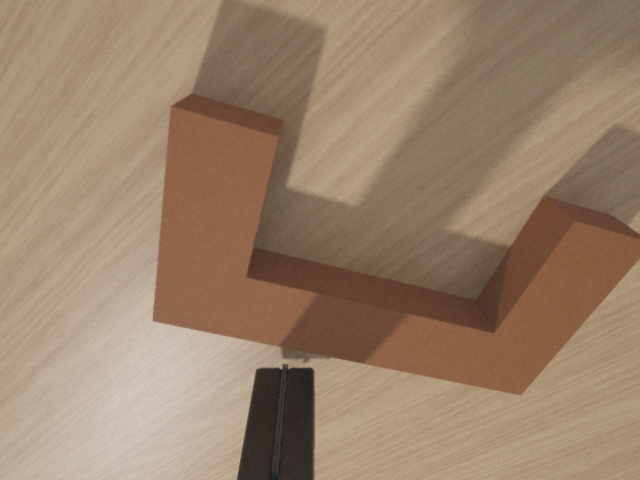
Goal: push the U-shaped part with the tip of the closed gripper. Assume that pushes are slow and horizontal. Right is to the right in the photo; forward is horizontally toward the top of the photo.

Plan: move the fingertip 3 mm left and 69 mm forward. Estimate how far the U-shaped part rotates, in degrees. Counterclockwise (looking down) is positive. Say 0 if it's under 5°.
-41
